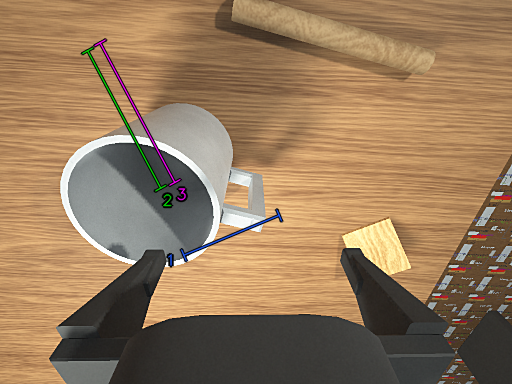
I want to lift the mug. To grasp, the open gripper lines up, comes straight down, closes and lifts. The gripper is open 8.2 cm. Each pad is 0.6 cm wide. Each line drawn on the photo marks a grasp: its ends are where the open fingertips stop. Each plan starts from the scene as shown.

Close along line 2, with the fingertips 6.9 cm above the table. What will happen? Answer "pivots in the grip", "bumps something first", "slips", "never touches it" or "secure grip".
secure grip

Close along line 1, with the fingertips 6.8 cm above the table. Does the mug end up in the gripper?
No

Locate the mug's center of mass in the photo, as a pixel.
[181, 172]
